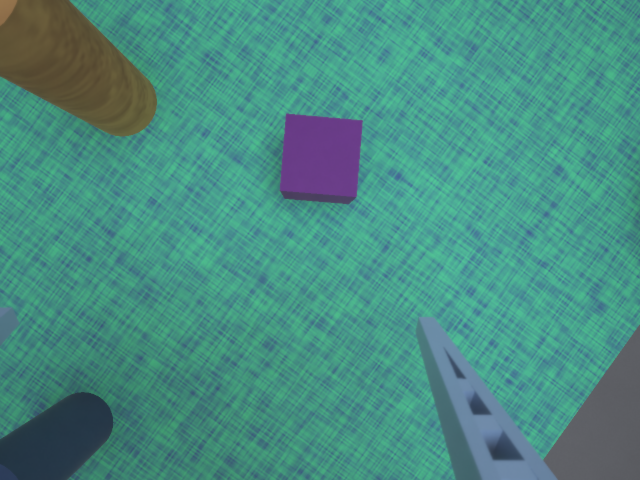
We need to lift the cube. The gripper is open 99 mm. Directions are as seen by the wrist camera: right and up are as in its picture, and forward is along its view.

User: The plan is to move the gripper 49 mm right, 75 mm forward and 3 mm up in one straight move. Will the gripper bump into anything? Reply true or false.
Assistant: false

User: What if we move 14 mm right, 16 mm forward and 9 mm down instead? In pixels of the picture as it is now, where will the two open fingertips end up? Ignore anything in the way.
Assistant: (107, 336) and (451, 343)

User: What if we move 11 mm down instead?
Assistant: (16, 361) and (416, 369)
